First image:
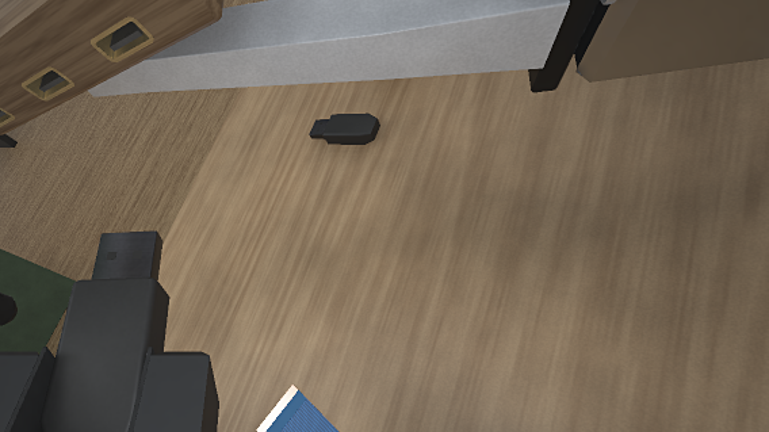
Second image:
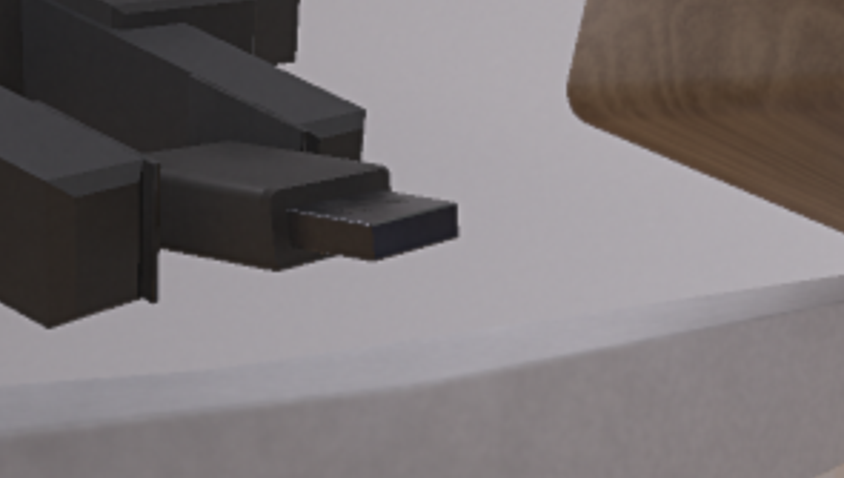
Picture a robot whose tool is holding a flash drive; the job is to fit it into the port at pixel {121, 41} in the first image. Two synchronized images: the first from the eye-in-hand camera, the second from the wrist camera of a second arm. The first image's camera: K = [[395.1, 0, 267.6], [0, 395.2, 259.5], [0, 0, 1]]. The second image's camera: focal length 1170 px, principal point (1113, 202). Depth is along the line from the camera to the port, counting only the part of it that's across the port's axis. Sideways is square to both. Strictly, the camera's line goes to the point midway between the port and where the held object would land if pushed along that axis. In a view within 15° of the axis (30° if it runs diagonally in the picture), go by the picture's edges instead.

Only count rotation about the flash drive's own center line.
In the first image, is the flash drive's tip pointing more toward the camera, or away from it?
away

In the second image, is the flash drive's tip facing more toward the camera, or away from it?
toward

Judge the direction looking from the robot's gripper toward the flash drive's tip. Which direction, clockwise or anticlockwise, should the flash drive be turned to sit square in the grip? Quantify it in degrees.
clockwise, 4°

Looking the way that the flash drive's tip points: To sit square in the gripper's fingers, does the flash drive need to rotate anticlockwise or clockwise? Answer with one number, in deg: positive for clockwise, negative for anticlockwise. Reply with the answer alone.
4

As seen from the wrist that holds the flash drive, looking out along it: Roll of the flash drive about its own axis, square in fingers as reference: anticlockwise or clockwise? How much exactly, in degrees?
anticlockwise, 4°

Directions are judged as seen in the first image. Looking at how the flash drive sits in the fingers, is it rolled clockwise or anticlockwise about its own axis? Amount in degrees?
anticlockwise, 4°
